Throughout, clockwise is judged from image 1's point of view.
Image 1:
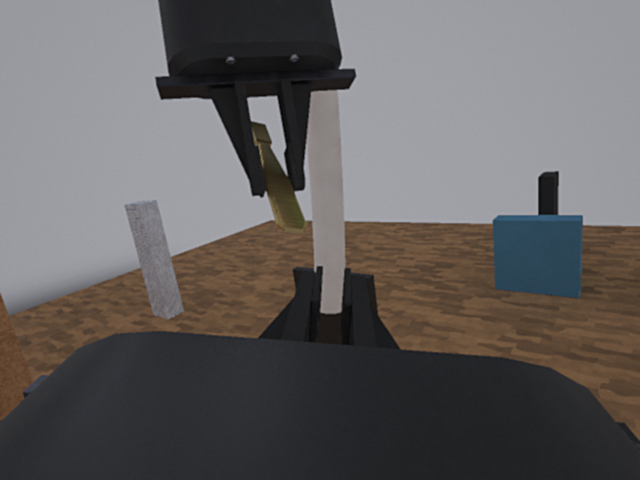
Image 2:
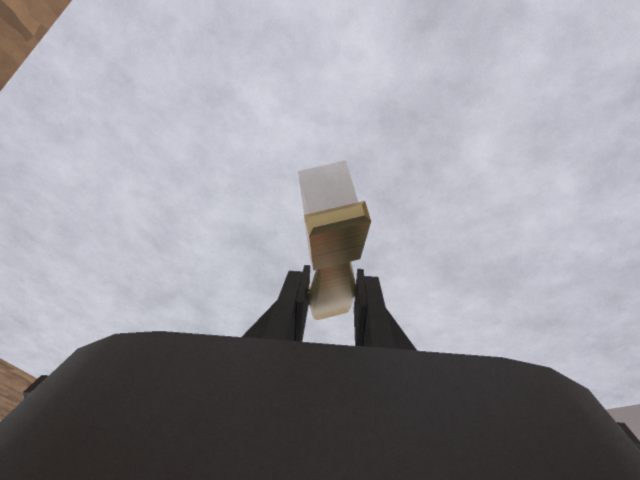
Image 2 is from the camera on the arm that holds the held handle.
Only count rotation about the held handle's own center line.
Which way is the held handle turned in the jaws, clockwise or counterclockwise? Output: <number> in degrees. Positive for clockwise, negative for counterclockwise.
18
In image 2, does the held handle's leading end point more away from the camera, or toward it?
away
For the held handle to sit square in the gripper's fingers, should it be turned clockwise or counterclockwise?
counterclockwise
